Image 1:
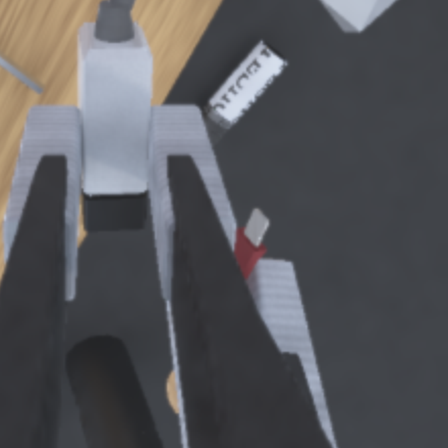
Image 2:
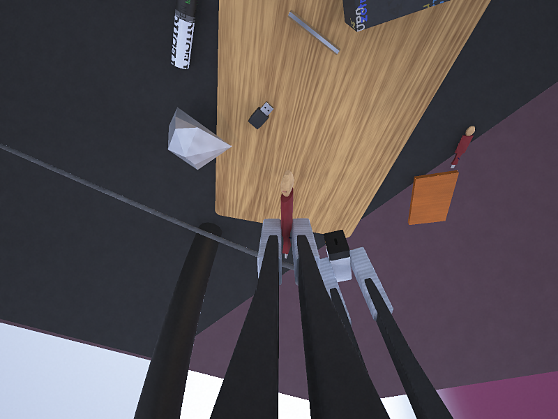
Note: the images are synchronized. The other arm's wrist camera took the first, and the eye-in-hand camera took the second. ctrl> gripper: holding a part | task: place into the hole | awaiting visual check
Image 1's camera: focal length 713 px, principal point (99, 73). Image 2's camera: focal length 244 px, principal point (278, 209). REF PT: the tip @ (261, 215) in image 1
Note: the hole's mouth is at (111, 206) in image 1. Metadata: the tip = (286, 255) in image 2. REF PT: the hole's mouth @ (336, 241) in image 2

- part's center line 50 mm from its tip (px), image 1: (188, 379)
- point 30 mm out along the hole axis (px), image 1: (109, 318)
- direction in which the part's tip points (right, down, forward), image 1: [0.25, -0.86, -0.45]
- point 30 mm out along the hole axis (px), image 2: (331, 208)
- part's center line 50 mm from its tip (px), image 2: (287, 190)
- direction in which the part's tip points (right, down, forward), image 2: [0.02, 0.74, 0.68]
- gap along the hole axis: 0.0013 m
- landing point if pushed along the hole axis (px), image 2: (287, 256)
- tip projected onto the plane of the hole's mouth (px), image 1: (262, 209)
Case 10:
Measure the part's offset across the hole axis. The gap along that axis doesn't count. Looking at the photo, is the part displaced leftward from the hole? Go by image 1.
No
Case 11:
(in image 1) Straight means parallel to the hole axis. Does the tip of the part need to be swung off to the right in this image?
No.
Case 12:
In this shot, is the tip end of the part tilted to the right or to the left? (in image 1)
It's tilted to the right.
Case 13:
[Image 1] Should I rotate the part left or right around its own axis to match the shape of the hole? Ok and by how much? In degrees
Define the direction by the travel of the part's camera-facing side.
Unclear from this view: probably between 29° left and 9° right. A closer look or another angle would help.
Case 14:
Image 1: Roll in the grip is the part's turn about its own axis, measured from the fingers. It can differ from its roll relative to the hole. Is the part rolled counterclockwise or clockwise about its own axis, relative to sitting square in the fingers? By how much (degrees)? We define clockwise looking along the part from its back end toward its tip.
Unclear from this view: somewhere between 27° clockwise and 11° counterclockwise. I'd look again from closer, or from another side.
